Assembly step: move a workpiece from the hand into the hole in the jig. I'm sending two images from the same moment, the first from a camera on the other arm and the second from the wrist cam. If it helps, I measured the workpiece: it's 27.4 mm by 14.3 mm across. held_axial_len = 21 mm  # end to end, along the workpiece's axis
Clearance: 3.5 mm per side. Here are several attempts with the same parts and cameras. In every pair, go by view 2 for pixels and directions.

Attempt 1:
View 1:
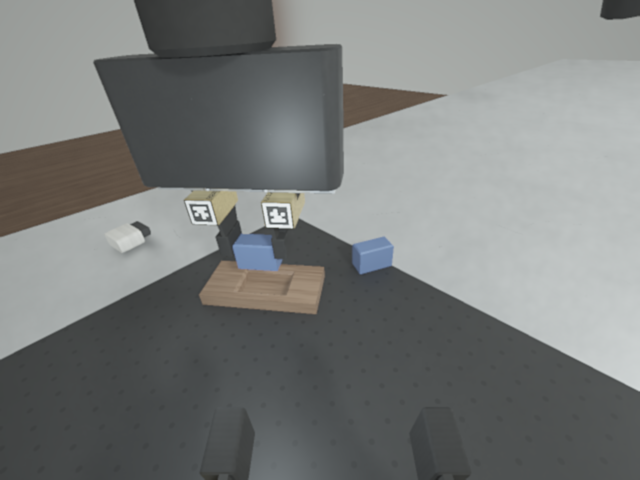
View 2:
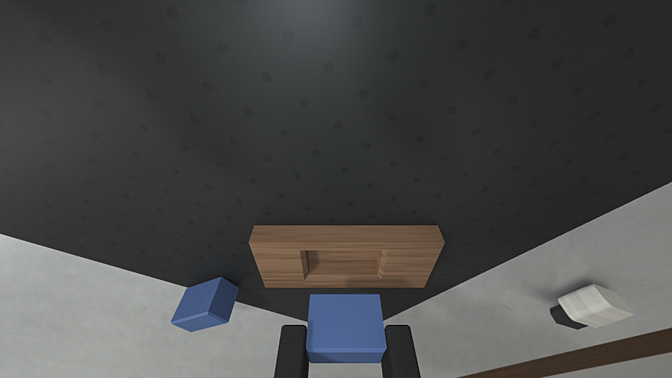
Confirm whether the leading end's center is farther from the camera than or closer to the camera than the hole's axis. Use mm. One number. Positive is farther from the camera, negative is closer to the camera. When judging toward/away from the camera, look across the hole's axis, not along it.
0.0
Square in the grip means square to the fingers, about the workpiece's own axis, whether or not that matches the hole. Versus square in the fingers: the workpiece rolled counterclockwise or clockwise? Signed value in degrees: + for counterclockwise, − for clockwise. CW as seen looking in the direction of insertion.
0
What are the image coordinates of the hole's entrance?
[343, 266]
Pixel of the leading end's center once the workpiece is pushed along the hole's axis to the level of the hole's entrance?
[343, 266]
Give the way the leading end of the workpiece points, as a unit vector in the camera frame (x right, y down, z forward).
[0.00, -0.65, 0.76]

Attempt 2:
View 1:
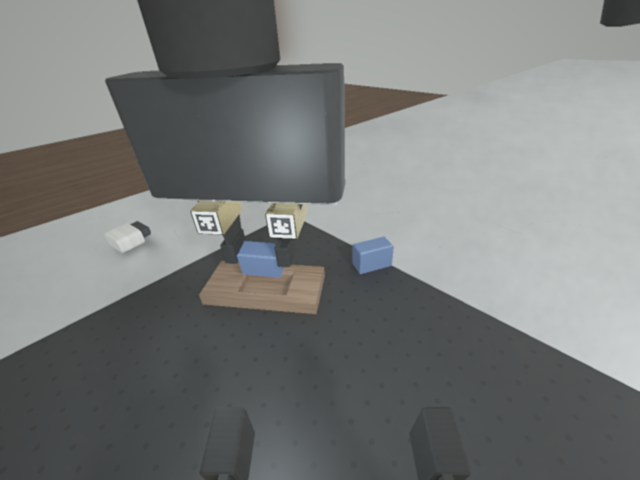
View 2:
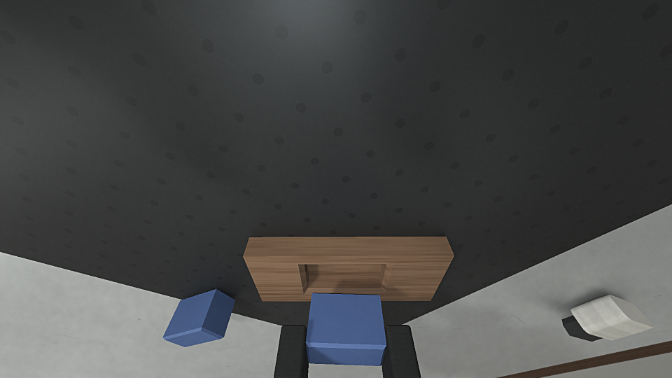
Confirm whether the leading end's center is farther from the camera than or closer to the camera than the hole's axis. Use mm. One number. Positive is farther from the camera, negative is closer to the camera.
3.7
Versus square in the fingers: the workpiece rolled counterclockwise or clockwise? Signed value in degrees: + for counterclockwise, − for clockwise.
0
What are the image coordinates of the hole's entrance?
[345, 280]
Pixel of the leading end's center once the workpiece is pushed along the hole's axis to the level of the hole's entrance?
[344, 284]
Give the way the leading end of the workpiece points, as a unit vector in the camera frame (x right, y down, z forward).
[0.03, -0.54, 0.84]

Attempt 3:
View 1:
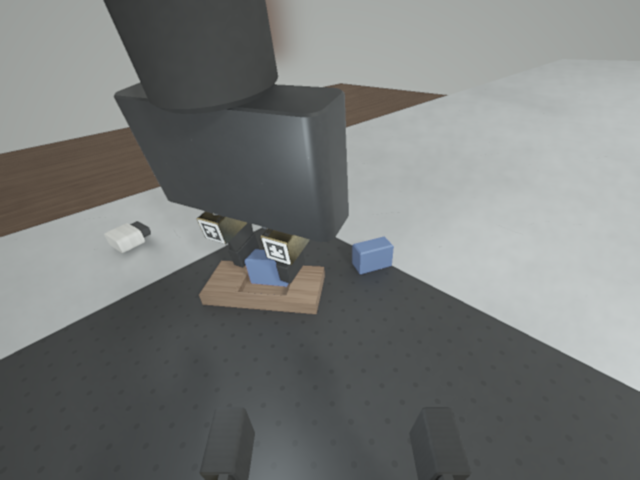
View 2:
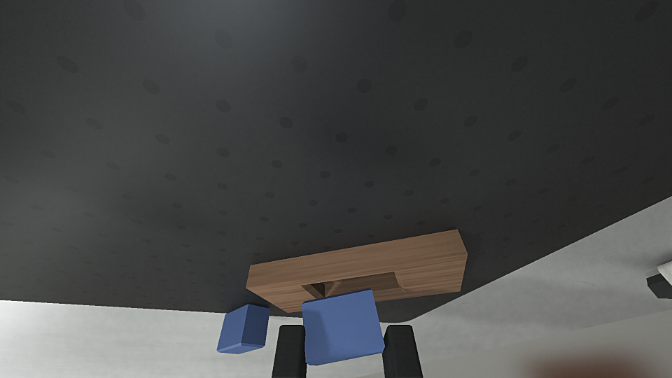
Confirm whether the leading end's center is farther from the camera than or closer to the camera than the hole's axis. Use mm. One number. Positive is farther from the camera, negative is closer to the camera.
0.8
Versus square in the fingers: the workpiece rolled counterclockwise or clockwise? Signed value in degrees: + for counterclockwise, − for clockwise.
9
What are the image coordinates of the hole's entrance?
[355, 289]
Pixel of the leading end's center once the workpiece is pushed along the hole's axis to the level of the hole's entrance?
[338, 290]
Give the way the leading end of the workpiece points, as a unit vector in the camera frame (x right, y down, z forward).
[-0.15, -0.79, 0.60]

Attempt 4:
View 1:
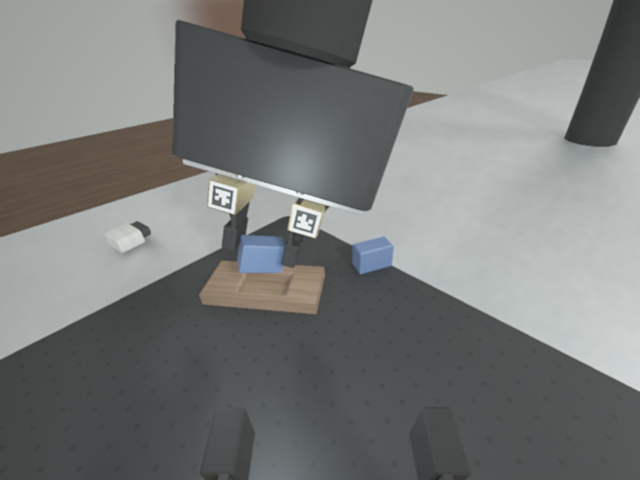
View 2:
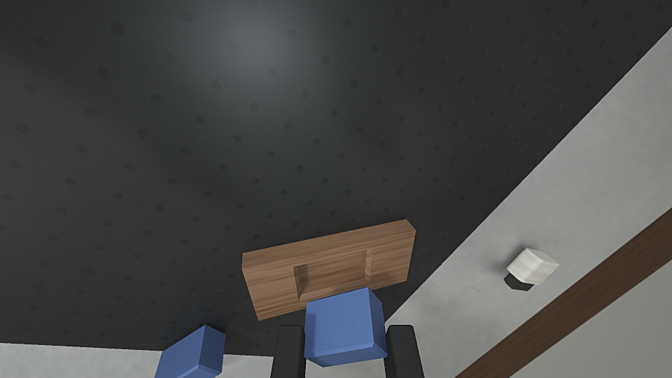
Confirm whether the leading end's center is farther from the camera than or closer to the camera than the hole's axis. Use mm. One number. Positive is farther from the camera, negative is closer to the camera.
-6.5
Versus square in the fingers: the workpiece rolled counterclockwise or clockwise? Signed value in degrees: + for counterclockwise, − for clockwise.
28
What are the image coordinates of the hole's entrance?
[334, 275]
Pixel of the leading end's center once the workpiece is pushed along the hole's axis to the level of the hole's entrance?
[332, 266]
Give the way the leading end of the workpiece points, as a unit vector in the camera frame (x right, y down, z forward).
[0.00, -0.65, 0.76]

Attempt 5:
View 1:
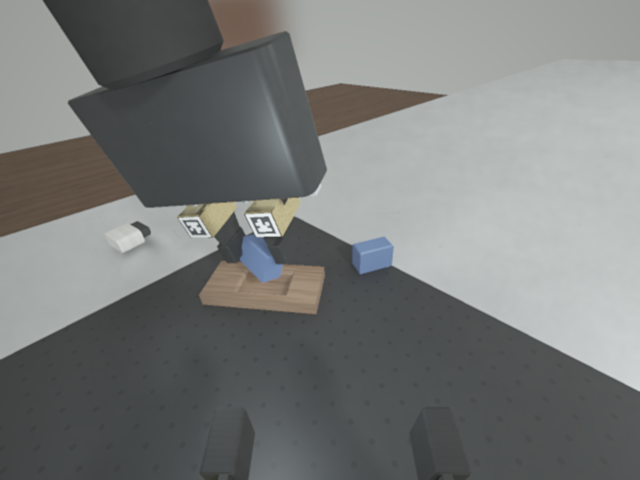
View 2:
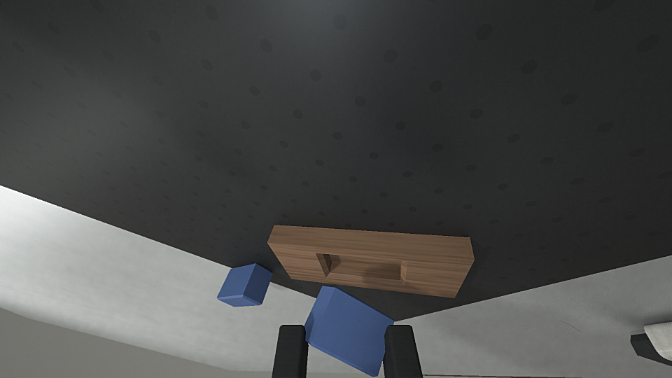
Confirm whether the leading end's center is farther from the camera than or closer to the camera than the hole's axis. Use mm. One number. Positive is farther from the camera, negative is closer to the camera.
-4.2
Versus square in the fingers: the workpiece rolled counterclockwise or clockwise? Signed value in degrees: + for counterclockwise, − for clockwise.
-25
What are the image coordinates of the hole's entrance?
[361, 270]
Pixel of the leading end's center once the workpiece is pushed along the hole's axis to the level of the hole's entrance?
[361, 266]
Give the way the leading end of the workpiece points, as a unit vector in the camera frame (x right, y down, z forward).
[0.42, -0.79, 0.45]

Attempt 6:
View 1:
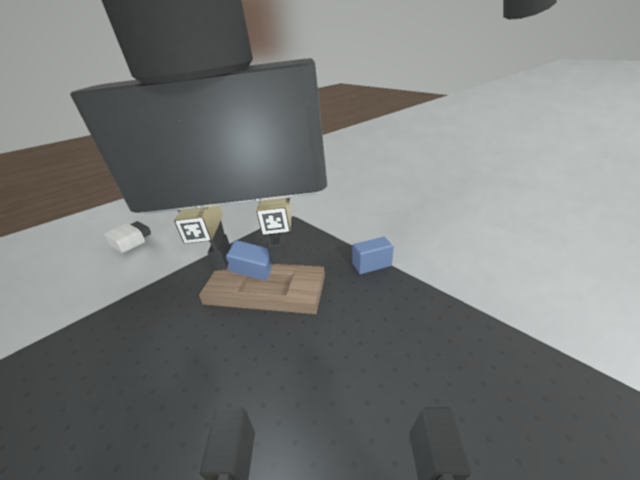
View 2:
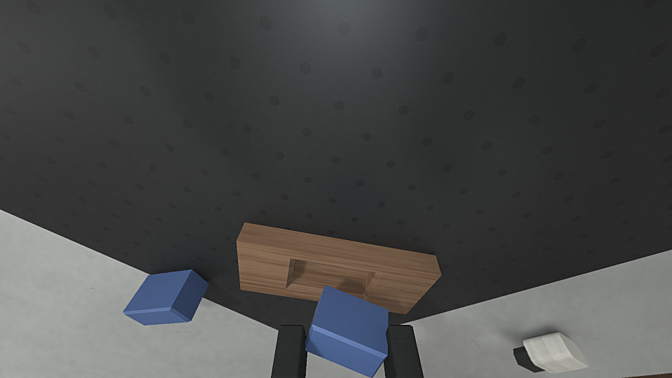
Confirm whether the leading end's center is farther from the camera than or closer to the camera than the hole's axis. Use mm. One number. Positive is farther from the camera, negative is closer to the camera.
5.4
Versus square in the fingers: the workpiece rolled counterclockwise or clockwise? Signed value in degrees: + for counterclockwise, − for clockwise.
-17
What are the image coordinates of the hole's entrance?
[331, 281]
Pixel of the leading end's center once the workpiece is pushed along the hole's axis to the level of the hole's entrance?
[351, 289]
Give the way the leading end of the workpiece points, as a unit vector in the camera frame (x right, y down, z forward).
[0.20, -0.38, 0.90]
